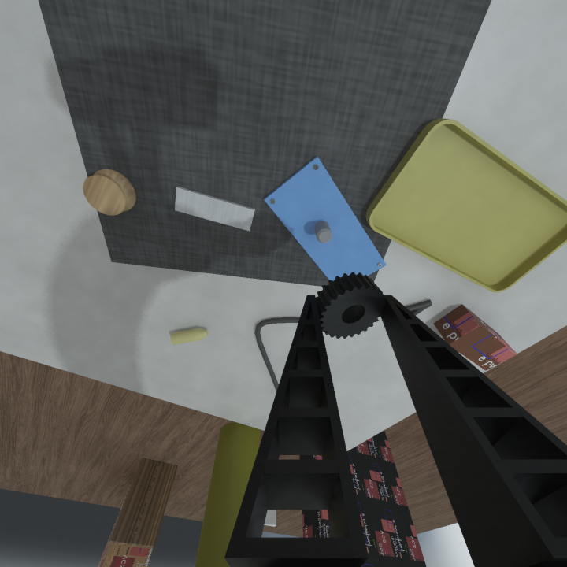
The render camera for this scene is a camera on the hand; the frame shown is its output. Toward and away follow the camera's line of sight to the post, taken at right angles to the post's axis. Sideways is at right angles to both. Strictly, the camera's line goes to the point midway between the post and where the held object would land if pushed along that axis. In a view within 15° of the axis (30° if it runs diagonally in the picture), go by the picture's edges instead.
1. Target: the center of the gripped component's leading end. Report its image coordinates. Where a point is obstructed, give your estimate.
x=343, y=299

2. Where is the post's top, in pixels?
x=324, y=236

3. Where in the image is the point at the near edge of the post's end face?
x=323, y=231

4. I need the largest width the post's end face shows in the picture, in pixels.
12

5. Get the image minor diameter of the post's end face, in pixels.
10

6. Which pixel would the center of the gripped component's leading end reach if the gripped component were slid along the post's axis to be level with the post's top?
x=325, y=238

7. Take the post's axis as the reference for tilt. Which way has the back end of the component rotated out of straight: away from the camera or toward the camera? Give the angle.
Away from the camera, 6°

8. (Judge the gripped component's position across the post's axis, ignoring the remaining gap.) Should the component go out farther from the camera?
No

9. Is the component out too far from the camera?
Yes

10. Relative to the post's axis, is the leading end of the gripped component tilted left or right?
Left

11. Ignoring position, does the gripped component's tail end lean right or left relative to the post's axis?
Right
